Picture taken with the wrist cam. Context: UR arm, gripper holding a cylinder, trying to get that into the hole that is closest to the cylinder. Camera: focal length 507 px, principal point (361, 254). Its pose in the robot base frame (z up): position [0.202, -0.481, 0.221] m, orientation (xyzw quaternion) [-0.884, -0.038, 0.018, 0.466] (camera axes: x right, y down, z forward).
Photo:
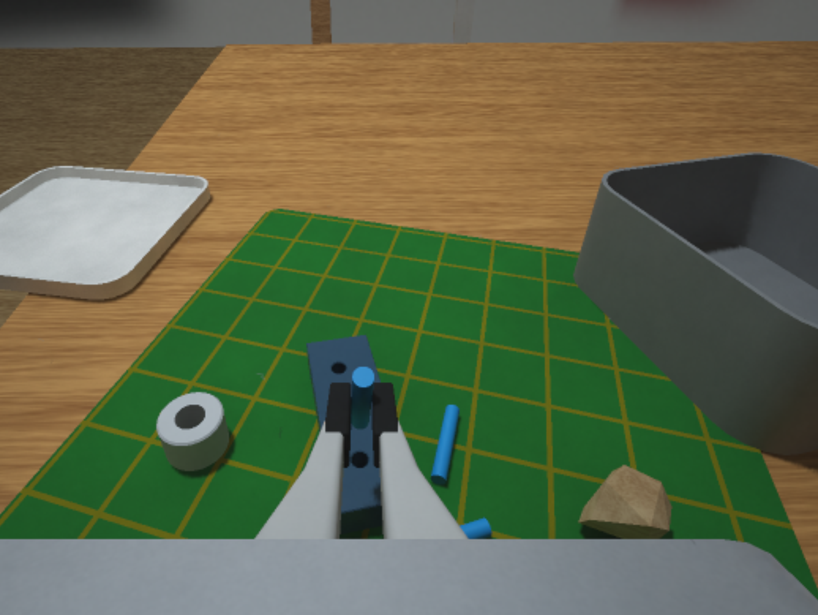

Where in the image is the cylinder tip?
(360, 420)
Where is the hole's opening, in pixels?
(360, 459)
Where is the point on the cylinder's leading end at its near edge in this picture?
(360, 429)
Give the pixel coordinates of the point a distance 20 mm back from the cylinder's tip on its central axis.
(361, 397)
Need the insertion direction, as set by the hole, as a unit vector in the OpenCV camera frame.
[0.00, 0.82, 0.57]
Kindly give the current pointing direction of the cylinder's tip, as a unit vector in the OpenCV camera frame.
[-0.03, 0.60, 0.80]
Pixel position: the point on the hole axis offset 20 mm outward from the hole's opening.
(360, 425)
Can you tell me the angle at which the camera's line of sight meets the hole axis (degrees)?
34
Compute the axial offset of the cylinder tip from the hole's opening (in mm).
32
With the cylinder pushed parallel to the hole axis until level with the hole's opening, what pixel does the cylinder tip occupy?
(360, 476)
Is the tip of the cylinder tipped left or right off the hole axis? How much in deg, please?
1° left
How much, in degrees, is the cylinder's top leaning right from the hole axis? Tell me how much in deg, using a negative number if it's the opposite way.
1
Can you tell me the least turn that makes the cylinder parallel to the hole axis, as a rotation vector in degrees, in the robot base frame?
[-18, -3, 0]
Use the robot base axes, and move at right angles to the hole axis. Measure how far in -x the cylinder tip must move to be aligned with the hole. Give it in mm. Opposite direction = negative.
1
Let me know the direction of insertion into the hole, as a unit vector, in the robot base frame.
[0.00, 0.00, -1.00]
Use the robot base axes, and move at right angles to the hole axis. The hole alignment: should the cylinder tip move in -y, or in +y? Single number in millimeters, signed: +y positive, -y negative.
7
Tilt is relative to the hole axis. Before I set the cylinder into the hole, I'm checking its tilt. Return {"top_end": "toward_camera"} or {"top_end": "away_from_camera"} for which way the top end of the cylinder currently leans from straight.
{"top_end": "toward_camera"}
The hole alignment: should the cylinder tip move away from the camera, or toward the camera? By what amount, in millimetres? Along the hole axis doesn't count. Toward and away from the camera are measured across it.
7 mm away
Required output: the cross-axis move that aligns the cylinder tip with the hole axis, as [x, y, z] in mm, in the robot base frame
[-0.6, 6.9, 0.0]
